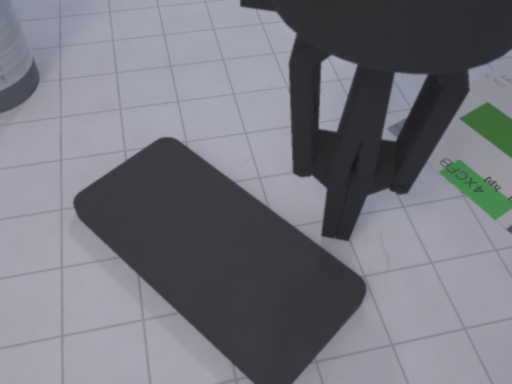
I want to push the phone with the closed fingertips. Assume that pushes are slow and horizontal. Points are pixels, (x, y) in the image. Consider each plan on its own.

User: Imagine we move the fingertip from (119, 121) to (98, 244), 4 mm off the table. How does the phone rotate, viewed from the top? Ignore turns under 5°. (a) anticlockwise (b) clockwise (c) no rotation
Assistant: a

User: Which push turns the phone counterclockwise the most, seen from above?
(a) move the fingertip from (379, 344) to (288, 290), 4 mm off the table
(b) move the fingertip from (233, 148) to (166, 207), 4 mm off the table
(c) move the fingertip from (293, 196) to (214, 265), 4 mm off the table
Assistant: (b)

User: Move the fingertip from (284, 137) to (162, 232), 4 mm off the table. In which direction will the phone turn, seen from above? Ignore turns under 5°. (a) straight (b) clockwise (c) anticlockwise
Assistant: c

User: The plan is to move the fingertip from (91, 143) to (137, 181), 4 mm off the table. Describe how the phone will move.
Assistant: It slides along with almost no turn.

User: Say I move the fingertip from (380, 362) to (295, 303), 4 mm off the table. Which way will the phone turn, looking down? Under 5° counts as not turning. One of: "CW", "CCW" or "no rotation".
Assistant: no rotation

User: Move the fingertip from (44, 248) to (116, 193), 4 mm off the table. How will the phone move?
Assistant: It slides, and turns clockwise by about 20° (seen from above).

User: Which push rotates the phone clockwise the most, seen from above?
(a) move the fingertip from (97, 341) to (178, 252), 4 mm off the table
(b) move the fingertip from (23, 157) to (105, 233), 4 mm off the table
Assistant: (a)
